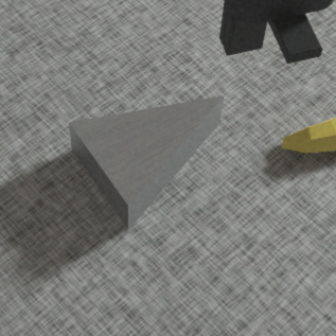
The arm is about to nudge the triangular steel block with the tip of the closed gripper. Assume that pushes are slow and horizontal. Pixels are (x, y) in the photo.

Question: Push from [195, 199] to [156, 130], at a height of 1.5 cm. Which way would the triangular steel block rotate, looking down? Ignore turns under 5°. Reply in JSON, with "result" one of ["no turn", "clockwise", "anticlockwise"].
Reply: {"result": "anticlockwise"}
